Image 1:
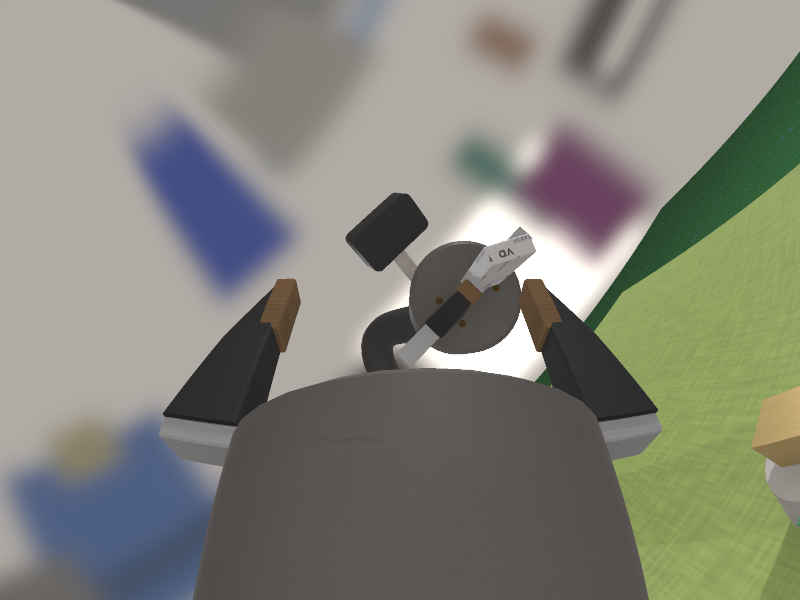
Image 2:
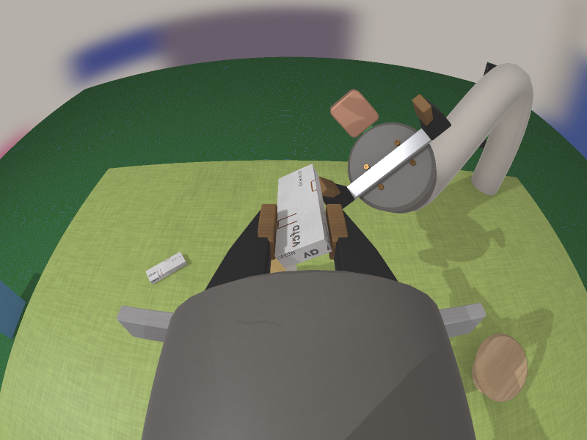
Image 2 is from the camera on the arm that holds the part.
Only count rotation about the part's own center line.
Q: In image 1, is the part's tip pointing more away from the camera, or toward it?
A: Toward

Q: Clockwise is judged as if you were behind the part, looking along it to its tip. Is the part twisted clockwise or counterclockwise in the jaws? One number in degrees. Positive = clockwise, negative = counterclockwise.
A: -27

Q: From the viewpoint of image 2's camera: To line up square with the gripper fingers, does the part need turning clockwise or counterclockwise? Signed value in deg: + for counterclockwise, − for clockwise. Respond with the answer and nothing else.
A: -27

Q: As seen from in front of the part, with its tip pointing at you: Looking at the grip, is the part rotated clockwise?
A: Yes
